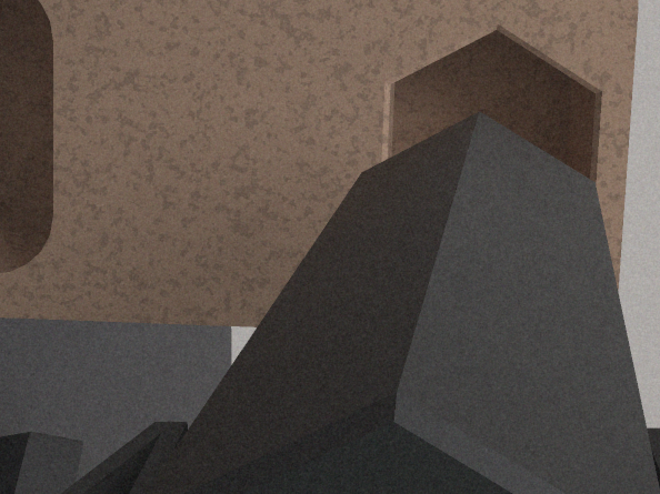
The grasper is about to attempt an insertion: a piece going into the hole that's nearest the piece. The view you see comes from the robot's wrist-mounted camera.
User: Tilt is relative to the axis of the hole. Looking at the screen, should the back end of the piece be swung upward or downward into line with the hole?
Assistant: upward
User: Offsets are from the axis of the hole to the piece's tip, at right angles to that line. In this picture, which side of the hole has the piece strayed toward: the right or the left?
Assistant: It has strayed toward the left.
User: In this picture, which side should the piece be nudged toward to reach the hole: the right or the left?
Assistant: It should be nudged toward the right.
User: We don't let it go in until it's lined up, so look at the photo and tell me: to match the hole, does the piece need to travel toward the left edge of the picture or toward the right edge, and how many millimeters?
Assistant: Toward the right edge, 4 mm
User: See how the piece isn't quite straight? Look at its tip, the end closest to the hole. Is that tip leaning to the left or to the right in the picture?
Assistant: Right
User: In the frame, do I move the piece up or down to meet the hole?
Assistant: up
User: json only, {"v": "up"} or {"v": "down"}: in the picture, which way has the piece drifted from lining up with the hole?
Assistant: {"v": "down"}
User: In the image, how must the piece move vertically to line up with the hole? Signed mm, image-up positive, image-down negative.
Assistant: +8 mm
